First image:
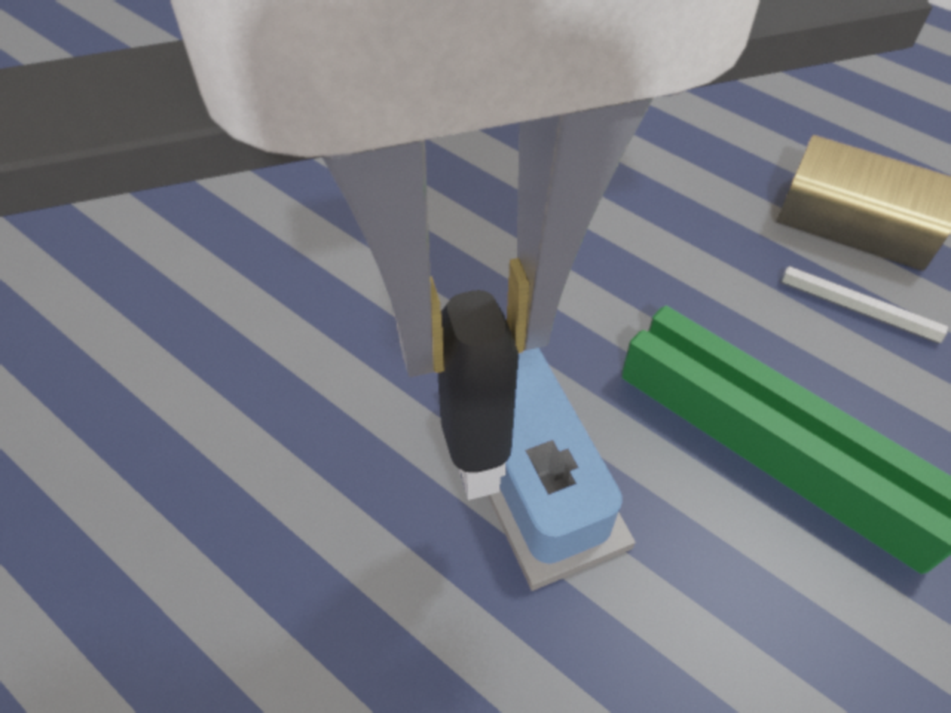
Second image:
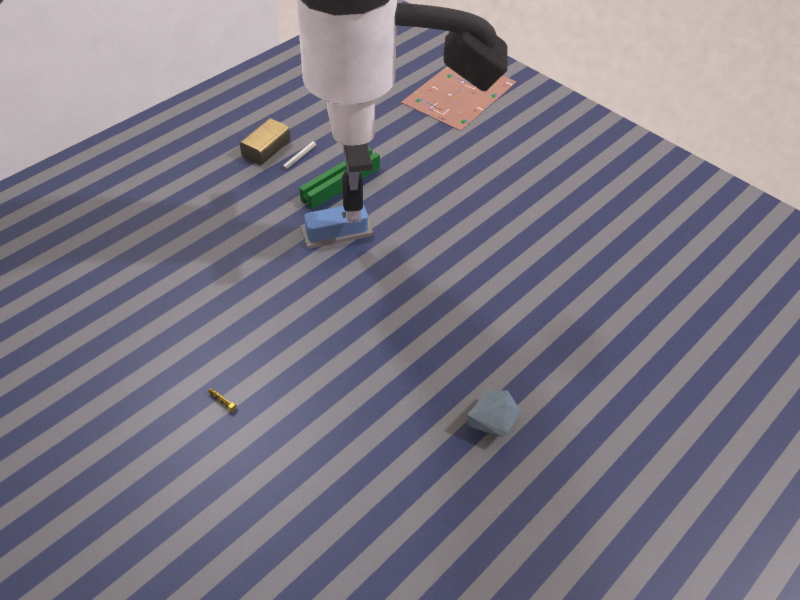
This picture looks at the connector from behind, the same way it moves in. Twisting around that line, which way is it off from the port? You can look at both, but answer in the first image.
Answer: Clockwise.
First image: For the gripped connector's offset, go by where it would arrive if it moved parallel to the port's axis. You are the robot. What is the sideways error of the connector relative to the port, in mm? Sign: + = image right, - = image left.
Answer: -15.8 mm
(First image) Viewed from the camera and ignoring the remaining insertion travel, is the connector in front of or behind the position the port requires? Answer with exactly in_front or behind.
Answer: in_front
